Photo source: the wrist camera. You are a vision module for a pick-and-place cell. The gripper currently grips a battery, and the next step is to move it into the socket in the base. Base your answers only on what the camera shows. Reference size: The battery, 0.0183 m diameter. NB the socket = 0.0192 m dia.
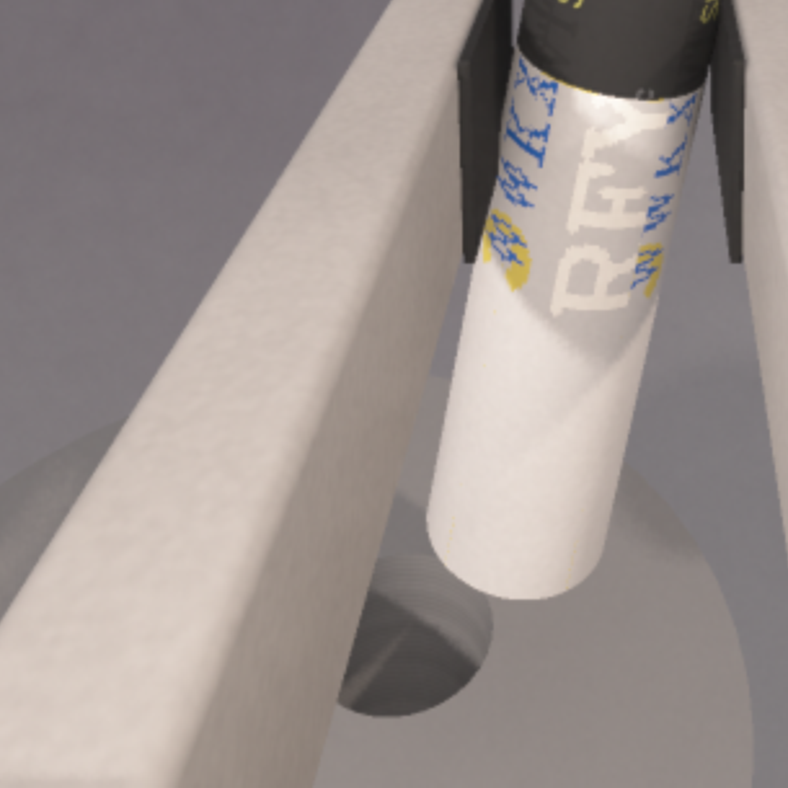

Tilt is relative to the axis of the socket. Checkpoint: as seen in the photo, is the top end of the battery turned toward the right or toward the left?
right
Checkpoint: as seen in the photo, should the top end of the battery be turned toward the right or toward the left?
left
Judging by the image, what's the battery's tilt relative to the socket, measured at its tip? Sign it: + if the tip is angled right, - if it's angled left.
-6.3°
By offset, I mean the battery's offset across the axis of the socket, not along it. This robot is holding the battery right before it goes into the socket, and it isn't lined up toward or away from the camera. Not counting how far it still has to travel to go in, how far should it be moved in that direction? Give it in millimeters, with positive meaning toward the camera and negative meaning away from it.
-2.2 mm
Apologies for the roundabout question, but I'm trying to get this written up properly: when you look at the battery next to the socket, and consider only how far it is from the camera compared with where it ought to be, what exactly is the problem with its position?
It's too close to the camera
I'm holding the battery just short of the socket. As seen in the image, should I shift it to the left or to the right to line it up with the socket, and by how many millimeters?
To the left, 11.1 mm
